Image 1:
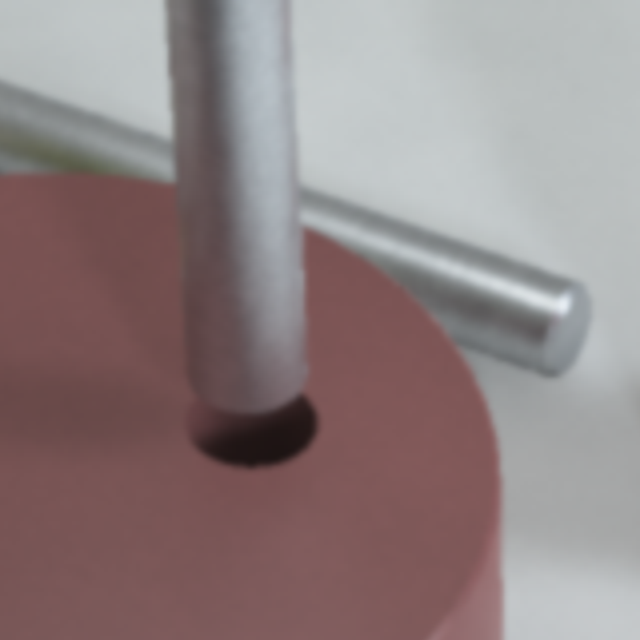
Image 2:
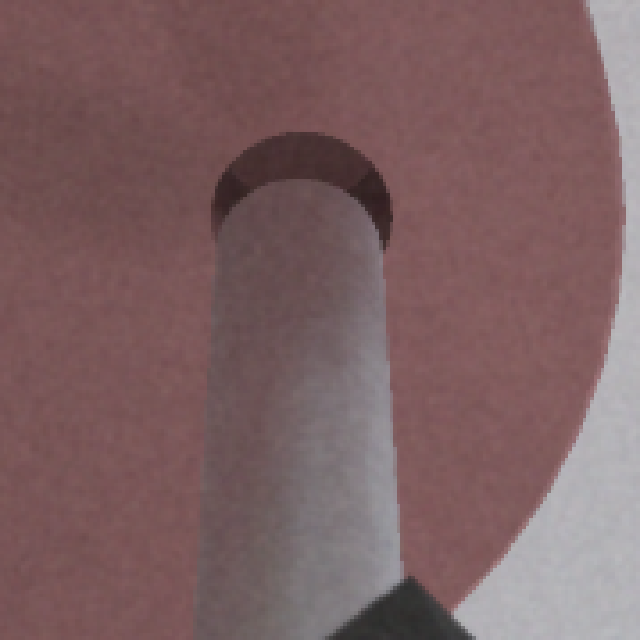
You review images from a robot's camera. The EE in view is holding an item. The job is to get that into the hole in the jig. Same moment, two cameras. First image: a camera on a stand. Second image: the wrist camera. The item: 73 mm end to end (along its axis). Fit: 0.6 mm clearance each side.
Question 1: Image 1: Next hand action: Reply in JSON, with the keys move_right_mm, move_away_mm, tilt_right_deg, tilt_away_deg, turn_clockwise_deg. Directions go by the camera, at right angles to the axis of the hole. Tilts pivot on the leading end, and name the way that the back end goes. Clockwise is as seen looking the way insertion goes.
{"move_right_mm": 0.2, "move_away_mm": 0.3, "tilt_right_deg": 0, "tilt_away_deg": 0, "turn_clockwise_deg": 0}
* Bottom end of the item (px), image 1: (247, 379)
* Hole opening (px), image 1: (251, 422)
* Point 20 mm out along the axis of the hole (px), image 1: (241, 223)
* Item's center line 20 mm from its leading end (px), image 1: (236, 176)
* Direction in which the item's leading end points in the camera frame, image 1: [0.10, 0.88, 0.47]
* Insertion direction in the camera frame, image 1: [0.10, 0.87, 0.48]
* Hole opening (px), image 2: (301, 217)
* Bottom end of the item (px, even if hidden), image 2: (298, 252)
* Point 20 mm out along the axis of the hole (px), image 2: (303, 362)
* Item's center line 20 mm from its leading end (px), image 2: (298, 402)
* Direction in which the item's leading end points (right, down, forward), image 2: [0.00, -0.41, 0.91]
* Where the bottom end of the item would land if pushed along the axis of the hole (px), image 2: (298, 221)
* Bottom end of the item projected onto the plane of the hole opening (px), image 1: (249, 424)
